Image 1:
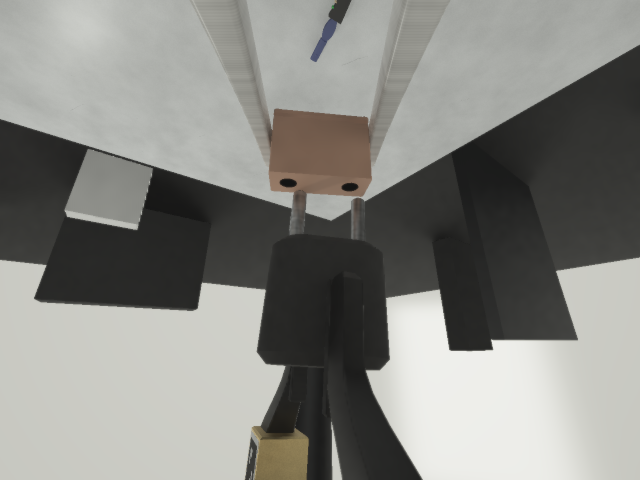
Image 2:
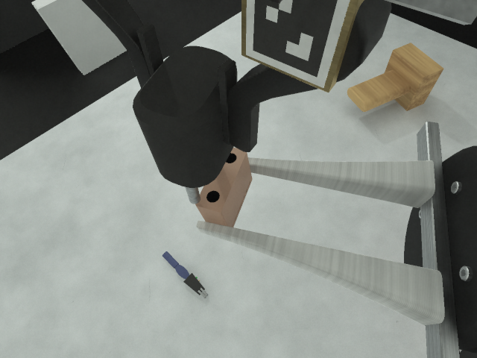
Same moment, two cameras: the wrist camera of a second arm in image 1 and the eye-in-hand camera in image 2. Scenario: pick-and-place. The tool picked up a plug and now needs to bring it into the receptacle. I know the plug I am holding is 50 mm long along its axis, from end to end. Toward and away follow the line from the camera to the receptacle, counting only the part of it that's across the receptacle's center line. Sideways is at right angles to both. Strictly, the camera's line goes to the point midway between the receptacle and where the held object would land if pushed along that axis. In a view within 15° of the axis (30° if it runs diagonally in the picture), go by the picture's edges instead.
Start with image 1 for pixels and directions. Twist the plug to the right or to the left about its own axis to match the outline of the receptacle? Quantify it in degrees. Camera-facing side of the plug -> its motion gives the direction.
left, 2 degrees
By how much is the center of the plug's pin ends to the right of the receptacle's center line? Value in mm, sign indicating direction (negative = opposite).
3.2
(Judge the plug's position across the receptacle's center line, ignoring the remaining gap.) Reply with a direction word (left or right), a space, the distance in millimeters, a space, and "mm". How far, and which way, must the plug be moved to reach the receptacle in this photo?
left 3.2 mm
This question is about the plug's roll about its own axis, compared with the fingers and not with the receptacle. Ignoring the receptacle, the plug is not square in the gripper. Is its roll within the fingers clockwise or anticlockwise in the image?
Anticlockwise
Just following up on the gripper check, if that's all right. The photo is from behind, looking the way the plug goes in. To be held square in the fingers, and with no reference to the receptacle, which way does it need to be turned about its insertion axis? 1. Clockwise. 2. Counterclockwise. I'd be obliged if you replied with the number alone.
1
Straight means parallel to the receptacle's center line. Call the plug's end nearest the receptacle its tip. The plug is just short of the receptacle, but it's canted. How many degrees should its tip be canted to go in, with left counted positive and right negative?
+2°
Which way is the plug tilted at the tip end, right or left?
Right
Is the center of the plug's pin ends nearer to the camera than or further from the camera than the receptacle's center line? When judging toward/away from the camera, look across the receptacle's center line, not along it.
further
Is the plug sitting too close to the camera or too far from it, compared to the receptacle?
Too far
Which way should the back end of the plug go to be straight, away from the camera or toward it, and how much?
Away from the camera, 8 degrees.
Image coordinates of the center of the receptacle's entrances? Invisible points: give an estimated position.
(319, 185)
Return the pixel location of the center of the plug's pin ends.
(329, 197)
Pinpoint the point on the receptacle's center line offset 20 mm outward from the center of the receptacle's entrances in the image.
(318, 247)
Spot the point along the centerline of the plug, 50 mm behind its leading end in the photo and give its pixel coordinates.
(322, 366)
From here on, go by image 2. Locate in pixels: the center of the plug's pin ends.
(205, 180)
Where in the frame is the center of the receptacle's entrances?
(222, 176)
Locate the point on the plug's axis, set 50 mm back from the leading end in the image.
(185, 78)
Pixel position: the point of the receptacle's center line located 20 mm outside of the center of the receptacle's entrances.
(211, 146)
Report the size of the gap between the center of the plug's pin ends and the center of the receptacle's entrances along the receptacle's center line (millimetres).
0.9 mm
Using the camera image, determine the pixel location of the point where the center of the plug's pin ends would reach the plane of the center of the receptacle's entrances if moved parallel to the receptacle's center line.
(206, 181)
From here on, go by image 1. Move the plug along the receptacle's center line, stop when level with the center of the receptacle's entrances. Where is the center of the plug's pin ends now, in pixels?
(329, 194)
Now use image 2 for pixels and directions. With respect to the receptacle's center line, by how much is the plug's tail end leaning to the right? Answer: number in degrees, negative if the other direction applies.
7
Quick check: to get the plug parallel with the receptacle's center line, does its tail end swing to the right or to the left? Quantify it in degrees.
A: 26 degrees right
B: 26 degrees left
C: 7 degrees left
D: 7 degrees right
C
